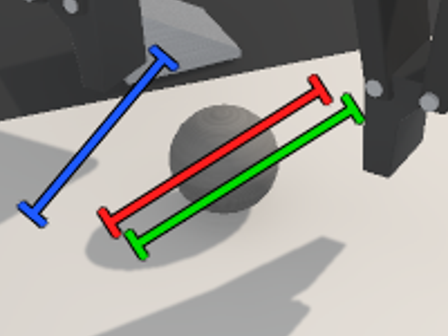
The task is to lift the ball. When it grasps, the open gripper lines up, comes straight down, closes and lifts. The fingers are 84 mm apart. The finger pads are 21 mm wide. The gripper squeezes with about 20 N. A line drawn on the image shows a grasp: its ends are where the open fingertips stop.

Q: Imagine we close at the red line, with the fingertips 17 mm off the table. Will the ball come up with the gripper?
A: Yes
